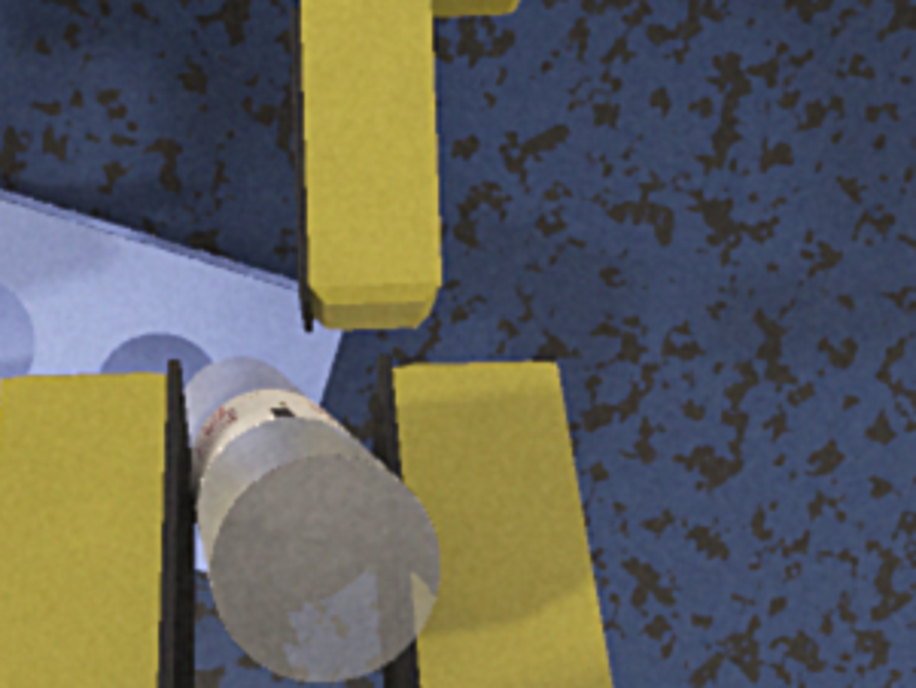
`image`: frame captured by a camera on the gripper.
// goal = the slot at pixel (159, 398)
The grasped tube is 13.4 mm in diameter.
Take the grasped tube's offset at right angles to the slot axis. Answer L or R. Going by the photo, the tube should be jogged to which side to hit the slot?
L
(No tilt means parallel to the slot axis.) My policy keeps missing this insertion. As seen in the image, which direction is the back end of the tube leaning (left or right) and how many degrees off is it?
Right, 3 degrees
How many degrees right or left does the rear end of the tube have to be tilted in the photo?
3° left.
